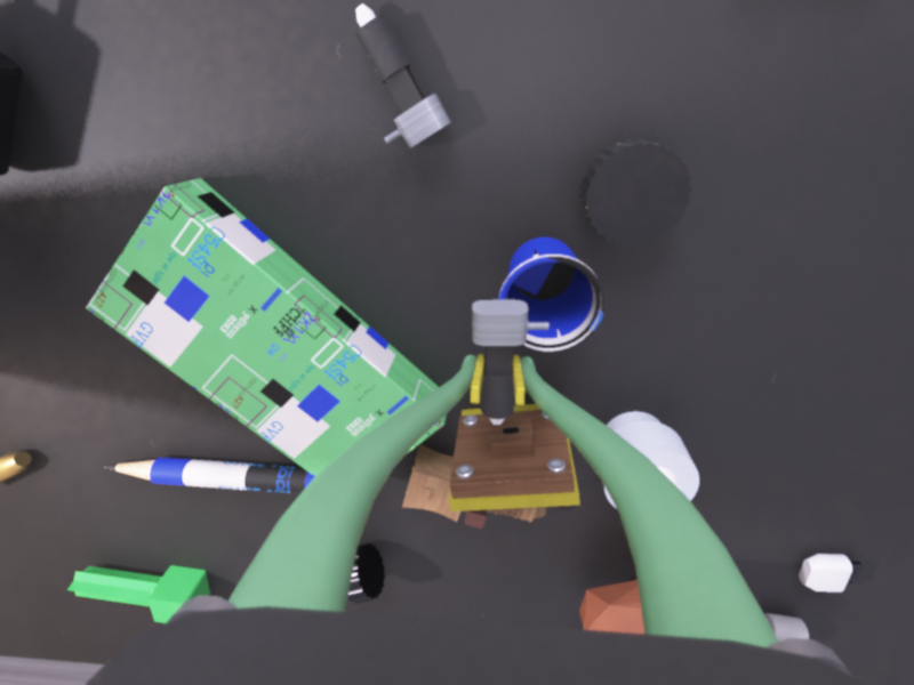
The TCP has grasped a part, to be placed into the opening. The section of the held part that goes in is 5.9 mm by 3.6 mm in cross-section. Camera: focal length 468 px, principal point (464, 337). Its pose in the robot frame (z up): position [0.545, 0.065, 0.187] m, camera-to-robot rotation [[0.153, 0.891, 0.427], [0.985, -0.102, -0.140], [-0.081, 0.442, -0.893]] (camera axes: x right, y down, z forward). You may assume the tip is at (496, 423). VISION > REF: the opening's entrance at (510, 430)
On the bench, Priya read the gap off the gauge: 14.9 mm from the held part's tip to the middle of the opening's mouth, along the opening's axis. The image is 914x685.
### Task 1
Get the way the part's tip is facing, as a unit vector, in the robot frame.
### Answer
[0.99, -0.15, -0.03]

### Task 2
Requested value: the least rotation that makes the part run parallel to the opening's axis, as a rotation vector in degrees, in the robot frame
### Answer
[0, -2, 8]

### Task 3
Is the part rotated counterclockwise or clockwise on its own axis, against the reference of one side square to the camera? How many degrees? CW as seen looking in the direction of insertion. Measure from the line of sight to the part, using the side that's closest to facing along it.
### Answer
Hard to tell from this view: probably between 22° clockwise and 7° counterclockwise. A closer look or another angle would help.

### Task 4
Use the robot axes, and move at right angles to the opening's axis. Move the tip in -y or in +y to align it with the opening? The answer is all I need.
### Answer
+y

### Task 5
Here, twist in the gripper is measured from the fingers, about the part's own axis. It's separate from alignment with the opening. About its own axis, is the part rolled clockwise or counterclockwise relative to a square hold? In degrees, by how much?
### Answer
Unclear from this view: probably between 17° clockwise and 12° counterclockwise. I'd look again from closer, or from another side.

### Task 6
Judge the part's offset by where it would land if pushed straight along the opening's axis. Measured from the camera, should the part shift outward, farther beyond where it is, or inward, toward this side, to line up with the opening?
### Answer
Outward

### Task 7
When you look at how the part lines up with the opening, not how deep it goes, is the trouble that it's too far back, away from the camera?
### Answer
No

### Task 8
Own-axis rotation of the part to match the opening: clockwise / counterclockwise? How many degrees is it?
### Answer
Hard to tell from this view: somewhere between 27° clockwise and 2° counterclockwise. I'd look again from closer, or from another side.

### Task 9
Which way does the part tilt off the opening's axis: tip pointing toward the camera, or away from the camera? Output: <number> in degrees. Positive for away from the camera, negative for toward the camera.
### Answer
2
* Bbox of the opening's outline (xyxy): [503, 426, 518, 433]
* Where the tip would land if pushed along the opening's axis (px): (501, 456)
